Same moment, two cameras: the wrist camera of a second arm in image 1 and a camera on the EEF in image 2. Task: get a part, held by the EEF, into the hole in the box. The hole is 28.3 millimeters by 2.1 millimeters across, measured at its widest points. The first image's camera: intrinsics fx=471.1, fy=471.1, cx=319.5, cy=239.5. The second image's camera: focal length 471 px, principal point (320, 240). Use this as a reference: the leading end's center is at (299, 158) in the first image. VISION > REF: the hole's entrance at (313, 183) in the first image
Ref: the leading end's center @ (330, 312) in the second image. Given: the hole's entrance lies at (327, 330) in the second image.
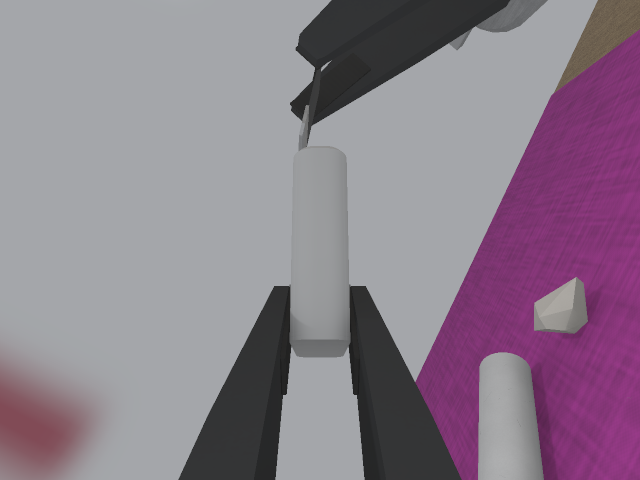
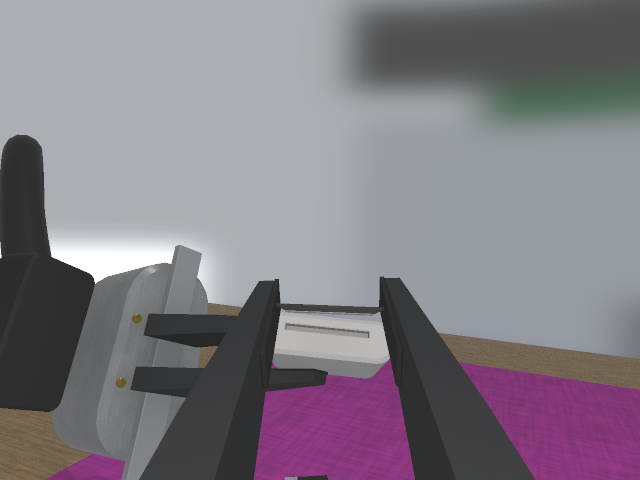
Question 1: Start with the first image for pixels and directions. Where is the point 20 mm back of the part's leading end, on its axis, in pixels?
(312, 103)
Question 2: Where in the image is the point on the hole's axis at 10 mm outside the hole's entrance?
(313, 153)
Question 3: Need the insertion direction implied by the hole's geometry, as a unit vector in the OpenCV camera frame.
[0.00, 0.95, -0.32]
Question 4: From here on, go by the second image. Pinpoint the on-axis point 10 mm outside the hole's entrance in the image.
(327, 324)
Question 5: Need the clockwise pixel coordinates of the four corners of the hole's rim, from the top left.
(285, 323), (369, 331), (368, 337), (285, 329)
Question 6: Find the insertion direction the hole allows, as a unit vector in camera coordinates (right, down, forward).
[0.00, 0.37, 0.93]
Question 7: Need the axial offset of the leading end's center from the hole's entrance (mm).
8.6 mm
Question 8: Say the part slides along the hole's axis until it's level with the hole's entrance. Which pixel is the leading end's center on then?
(329, 318)
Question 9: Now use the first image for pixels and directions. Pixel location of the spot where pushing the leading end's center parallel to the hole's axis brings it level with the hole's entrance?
(299, 183)
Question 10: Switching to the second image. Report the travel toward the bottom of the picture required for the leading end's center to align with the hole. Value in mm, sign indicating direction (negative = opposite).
4.1
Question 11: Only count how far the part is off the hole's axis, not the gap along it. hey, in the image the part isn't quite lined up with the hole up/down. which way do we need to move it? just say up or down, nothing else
down
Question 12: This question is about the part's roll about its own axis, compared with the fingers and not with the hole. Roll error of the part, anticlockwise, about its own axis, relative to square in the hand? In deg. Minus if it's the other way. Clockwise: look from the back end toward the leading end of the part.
-3
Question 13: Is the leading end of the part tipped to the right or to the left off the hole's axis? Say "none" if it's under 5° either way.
none
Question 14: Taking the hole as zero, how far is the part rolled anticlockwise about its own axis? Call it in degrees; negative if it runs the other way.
3
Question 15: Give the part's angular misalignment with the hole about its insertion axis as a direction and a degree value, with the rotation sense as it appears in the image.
anticlockwise 3 deg
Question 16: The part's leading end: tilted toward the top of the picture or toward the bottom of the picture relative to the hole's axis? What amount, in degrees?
Up, 11°
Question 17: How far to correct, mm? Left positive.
0.9 mm
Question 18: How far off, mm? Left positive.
-0.9 mm
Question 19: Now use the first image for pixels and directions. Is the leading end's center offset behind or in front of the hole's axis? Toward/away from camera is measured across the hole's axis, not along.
Behind
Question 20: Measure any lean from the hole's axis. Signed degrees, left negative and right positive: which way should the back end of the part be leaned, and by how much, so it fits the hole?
-11°
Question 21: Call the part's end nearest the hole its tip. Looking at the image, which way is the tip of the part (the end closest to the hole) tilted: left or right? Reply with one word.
left
